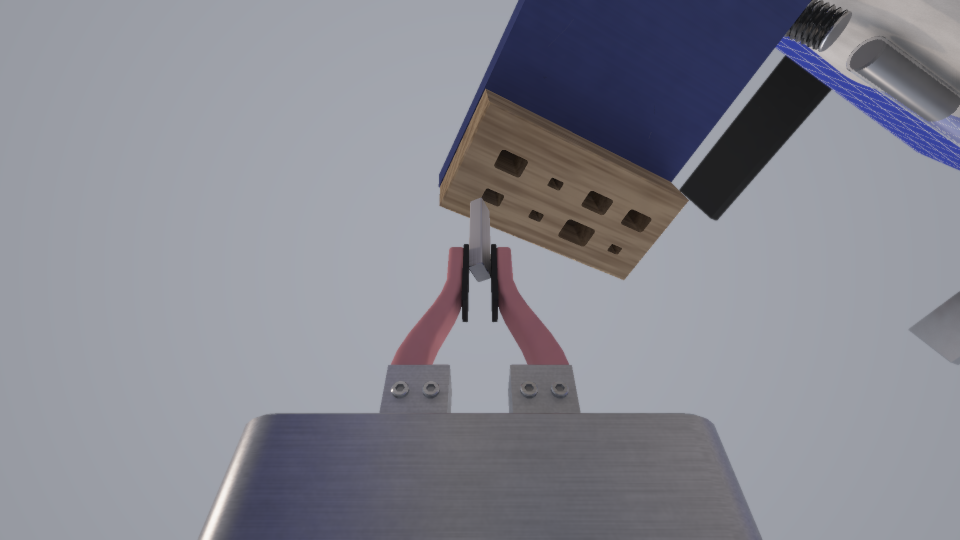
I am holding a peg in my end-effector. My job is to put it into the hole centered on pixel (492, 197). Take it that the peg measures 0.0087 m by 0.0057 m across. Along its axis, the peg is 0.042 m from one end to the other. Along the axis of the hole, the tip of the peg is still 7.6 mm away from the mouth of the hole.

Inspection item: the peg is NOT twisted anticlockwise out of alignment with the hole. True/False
True

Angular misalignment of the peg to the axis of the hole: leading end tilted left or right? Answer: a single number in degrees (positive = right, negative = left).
4

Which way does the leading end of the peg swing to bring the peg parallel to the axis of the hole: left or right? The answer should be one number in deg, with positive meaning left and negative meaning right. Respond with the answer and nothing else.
4

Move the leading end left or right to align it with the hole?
Right

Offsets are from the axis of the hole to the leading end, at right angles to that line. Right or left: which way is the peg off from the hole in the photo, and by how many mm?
Left, 6.1 mm

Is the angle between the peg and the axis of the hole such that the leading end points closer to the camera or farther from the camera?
Closer

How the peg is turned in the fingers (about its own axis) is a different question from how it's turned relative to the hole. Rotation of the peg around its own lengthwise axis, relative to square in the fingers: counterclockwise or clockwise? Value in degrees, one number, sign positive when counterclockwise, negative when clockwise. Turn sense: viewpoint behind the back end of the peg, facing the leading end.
25
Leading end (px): (479, 207)
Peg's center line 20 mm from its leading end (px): (479, 235)
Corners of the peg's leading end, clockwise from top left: (469, 201), (481, 196), (490, 212), (478, 216)
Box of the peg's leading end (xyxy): [469, 196, 490, 216]
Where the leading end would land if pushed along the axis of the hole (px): (479, 199)
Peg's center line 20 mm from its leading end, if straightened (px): (482, 230)
